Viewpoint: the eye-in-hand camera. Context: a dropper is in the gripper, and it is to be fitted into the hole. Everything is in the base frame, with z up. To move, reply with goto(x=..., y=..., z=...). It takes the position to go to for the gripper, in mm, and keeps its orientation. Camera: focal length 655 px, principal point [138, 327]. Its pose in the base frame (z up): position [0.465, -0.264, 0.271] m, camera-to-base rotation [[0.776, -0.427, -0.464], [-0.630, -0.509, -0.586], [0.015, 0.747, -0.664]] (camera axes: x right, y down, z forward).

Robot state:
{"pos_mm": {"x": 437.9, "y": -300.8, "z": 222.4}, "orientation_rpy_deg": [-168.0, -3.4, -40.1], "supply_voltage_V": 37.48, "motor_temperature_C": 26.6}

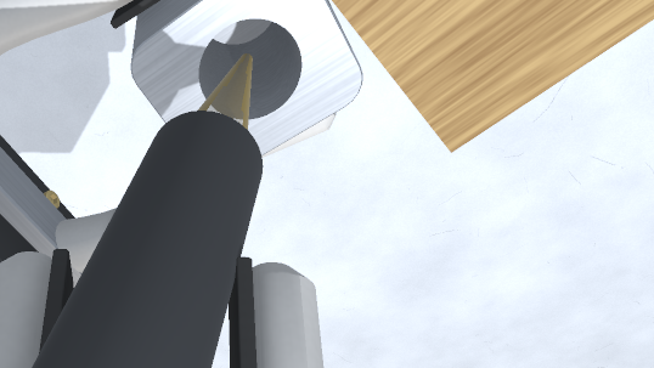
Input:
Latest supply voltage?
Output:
37.48 V

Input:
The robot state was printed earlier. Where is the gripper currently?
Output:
{"x": 437.9, "y": -300.8, "z": 222.4}

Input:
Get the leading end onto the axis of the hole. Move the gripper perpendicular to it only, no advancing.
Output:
goto(x=437.2, y=-302.9, z=222.6)
